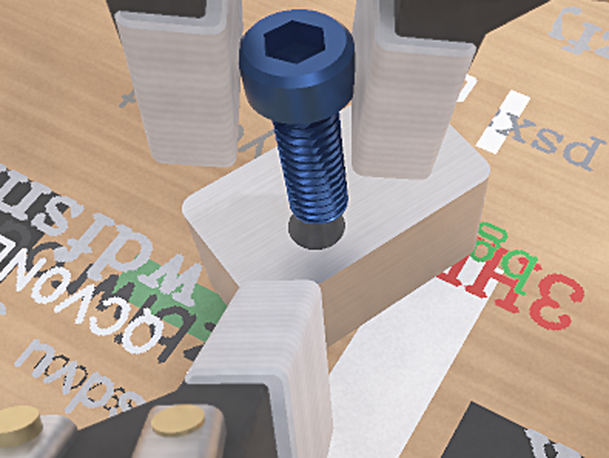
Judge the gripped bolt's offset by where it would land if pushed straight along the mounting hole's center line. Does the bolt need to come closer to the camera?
No.

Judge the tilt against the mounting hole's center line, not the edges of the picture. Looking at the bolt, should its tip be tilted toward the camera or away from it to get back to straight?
away

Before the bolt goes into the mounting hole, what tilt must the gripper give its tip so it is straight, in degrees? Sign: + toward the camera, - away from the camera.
-6°

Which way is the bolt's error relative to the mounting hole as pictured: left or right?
Right

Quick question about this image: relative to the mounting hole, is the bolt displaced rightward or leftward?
It's displaced rightward.
